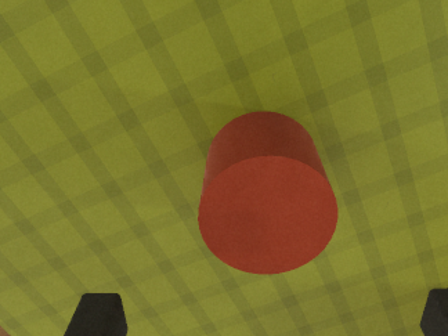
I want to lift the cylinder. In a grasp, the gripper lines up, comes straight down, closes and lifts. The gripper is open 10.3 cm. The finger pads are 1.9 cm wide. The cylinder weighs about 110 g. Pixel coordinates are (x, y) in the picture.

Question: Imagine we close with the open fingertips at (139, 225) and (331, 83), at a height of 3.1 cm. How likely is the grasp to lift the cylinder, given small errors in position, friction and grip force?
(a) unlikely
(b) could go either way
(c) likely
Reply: b
